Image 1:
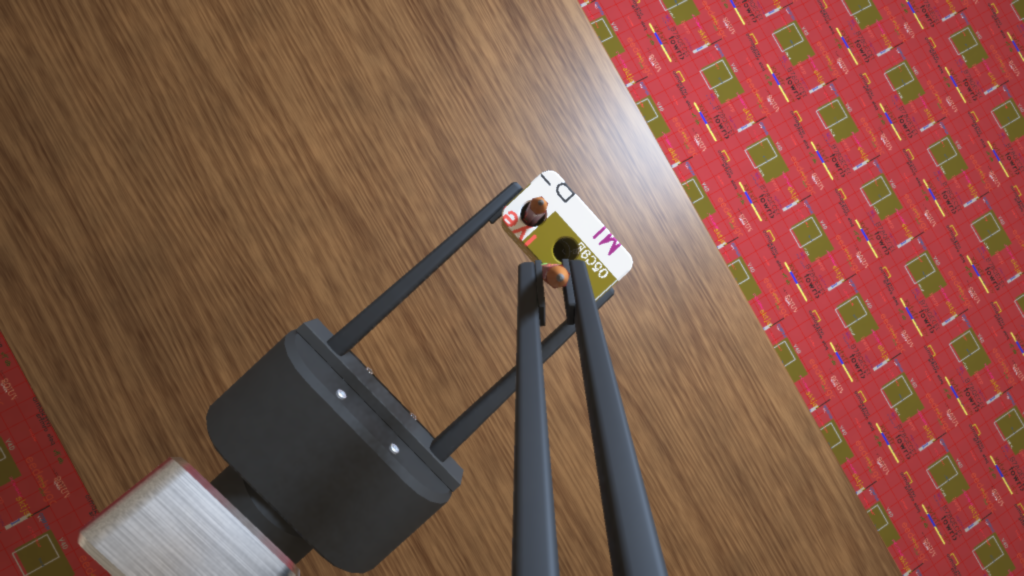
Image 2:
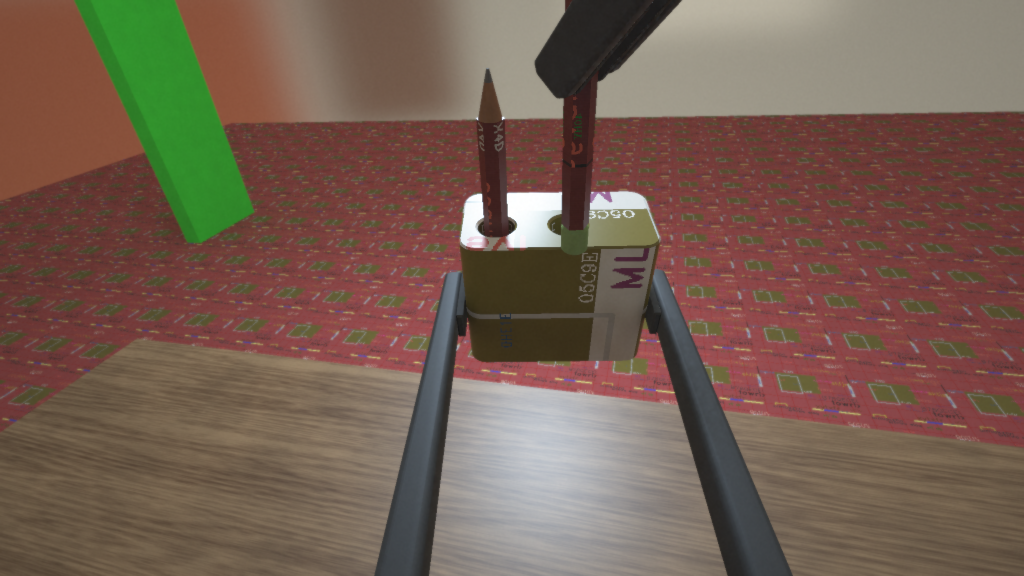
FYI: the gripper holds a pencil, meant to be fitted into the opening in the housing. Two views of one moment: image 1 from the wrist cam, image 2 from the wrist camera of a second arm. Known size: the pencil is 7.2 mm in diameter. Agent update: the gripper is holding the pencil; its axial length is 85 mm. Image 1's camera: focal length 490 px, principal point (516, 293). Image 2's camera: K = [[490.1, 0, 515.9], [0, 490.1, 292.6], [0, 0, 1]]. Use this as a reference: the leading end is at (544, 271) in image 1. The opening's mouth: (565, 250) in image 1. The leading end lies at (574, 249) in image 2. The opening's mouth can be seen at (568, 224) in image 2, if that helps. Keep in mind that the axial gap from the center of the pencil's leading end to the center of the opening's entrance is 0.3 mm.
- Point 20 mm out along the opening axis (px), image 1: (572, 249)
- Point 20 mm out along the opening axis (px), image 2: (571, 160)
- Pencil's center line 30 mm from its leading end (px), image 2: (578, 145)
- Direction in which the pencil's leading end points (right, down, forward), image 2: [0.05, 0.74, 0.67]
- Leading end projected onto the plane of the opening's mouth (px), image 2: (574, 250)
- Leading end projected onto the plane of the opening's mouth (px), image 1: (544, 271)
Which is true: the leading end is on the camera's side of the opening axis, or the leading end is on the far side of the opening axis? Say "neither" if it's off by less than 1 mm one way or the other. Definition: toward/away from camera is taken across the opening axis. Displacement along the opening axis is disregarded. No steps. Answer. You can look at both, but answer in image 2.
Camera's side
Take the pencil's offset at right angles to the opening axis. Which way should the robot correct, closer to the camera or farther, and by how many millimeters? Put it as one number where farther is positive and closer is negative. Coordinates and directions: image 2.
+13 mm
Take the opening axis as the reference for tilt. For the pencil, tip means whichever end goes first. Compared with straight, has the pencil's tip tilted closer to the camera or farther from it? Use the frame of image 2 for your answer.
Farther from the camera.
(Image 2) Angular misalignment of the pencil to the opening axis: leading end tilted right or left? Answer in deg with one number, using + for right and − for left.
+1.4
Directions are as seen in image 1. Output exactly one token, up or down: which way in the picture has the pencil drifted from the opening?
down
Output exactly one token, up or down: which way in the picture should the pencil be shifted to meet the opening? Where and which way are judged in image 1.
up
